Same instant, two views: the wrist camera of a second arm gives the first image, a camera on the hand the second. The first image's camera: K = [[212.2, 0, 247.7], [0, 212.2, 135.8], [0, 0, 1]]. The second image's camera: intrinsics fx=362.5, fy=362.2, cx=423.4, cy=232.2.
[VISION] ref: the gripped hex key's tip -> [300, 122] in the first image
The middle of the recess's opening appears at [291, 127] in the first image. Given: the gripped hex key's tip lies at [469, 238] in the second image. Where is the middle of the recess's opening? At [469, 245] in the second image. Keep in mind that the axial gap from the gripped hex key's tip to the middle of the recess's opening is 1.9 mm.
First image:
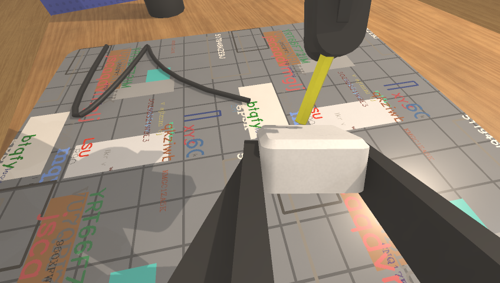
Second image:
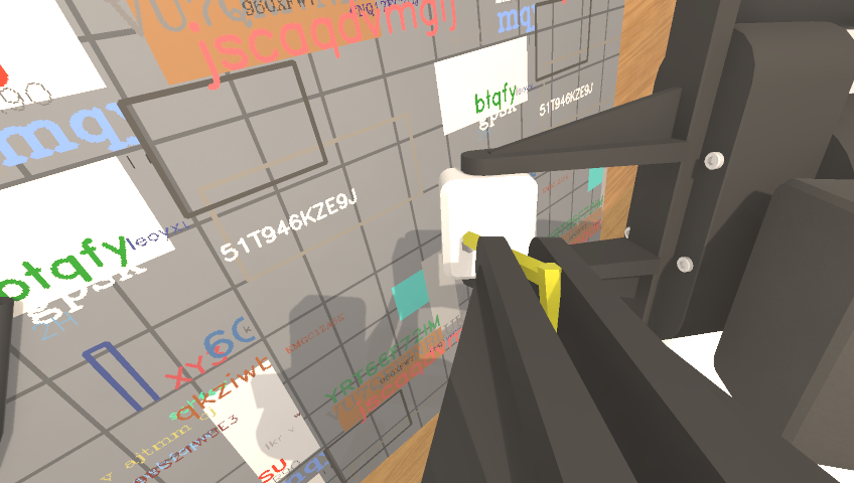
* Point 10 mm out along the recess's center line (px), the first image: [293, 100]
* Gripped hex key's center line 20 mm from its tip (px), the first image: [322, 67]
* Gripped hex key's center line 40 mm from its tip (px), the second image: [546, 276]
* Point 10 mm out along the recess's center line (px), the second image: [473, 261]
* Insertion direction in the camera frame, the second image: [0.01, -0.40, 0.92]
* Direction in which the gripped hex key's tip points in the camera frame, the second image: [-0.23, -0.15, 0.96]
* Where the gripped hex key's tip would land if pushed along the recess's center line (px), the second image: [468, 235]
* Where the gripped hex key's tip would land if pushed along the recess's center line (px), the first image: [300, 127]

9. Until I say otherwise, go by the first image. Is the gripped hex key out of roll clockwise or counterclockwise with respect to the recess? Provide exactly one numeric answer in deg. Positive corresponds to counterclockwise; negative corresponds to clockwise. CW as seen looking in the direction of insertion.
3

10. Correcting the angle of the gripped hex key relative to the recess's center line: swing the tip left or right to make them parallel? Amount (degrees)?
Right, 17 degrees

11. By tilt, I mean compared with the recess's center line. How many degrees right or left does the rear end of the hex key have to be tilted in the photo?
17° left.

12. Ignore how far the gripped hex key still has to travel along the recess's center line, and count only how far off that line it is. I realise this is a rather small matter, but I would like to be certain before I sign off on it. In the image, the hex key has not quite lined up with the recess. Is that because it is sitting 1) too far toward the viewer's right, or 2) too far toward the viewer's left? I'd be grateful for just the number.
1

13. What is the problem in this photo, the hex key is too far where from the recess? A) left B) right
B

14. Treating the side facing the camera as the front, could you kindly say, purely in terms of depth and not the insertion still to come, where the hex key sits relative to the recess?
Behind it

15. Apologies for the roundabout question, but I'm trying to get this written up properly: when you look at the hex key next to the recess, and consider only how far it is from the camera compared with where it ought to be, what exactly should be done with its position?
Move it closer to the camera

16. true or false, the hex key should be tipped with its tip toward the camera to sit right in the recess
true

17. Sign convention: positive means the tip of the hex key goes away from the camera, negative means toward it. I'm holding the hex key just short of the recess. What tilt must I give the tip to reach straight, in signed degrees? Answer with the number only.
-11

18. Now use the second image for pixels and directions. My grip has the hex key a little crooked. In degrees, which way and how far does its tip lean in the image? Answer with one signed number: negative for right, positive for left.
17°
